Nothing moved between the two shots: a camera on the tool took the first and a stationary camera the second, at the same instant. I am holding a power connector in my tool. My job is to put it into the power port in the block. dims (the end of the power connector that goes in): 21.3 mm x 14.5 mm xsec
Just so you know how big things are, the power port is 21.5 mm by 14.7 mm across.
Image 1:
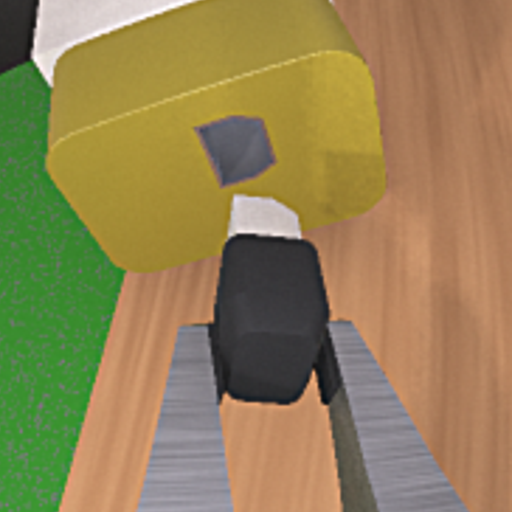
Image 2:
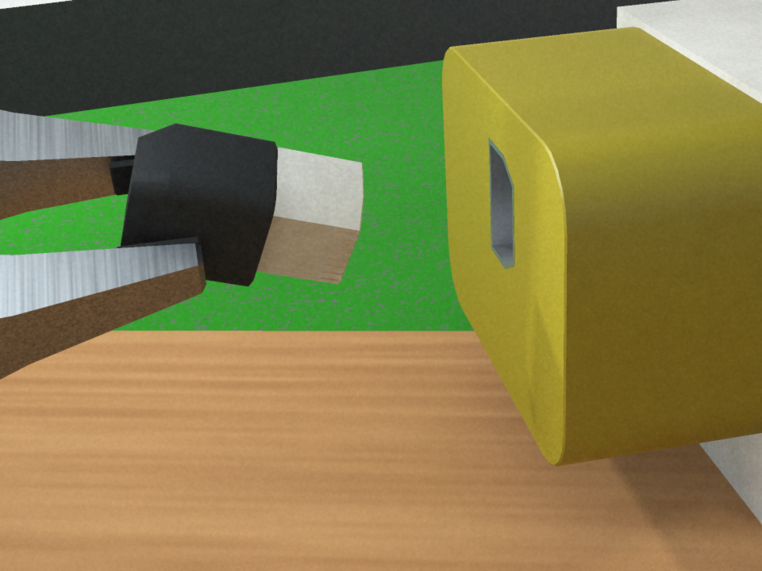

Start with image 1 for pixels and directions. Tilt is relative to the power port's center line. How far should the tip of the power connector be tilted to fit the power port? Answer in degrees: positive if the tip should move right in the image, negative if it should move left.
-4°

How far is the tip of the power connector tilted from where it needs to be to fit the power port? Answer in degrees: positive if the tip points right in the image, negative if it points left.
+4°

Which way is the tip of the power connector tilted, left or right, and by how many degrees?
Right, 4 degrees

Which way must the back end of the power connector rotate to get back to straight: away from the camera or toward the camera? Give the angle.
Away from the camera, 17°

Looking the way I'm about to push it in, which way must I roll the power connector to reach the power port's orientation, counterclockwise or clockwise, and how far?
Counterclockwise, 24°.

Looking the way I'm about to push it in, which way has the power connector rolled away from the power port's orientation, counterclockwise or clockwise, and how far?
Clockwise, 24°.

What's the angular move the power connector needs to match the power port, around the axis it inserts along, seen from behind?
24 degrees counterclockwise
